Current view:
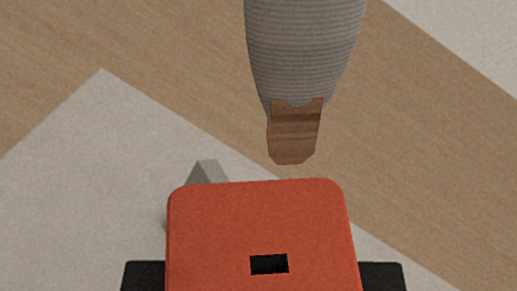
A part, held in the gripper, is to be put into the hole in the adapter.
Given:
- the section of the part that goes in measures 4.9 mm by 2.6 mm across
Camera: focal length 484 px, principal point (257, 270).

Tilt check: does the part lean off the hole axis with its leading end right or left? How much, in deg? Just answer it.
left, 1 degree
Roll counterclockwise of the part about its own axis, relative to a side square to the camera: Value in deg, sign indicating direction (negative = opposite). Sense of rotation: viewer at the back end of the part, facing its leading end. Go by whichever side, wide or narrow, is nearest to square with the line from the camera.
12
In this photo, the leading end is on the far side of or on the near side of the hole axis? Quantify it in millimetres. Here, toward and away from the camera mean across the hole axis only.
far side, 1.6 mm
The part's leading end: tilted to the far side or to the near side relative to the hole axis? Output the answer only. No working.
near side
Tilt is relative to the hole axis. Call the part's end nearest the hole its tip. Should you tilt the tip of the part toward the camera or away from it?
away
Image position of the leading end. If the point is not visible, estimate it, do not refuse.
(288, 159)
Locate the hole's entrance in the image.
(269, 264)
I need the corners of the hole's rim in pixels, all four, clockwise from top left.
(249, 255), (287, 253), (289, 272), (250, 275)
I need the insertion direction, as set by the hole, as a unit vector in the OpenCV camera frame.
[0.00, 0.49, 0.87]
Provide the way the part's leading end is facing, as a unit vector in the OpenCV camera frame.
[-0.03, 0.53, 0.85]
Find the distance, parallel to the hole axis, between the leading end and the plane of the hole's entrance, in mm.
20.4 mm
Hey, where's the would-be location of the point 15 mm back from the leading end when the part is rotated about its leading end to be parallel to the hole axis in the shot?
(298, 36)
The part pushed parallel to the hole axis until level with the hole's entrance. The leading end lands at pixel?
(280, 255)
